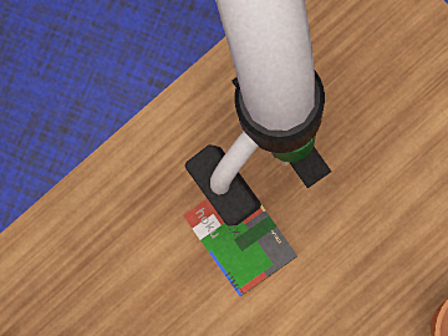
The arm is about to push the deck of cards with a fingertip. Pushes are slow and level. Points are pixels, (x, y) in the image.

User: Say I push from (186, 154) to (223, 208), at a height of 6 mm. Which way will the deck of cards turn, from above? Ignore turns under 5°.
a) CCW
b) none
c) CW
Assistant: b
